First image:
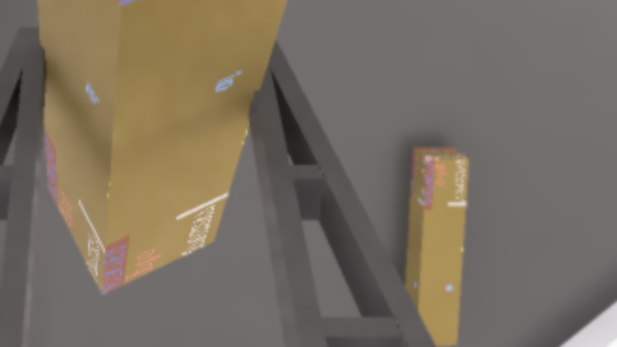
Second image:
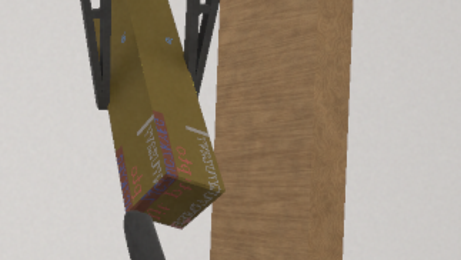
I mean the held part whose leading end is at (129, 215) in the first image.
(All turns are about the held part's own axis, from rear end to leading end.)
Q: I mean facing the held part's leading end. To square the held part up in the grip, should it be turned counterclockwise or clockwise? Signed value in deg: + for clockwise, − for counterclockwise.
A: -26.4

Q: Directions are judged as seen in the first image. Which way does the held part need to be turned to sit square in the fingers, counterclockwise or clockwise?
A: clockwise
